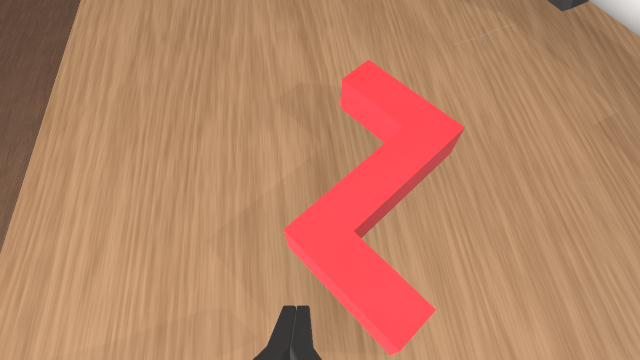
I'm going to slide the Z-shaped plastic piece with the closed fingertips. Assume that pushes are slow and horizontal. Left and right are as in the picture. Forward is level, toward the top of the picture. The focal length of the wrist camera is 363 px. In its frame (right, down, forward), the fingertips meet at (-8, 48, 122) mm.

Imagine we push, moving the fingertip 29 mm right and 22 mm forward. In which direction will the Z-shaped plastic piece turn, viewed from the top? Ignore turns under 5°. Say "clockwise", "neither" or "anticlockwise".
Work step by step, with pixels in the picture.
The push goes from (296, 322) to (377, 259).
In the picture, it goes mostly right.
The center of mass is at (377, 186). Projected to the push's height, it's at (379, 181).
The push's line passes below the center of mass.
Pushing right, below the center of mass, turns it counterclockwise.
Answer: anticlockwise
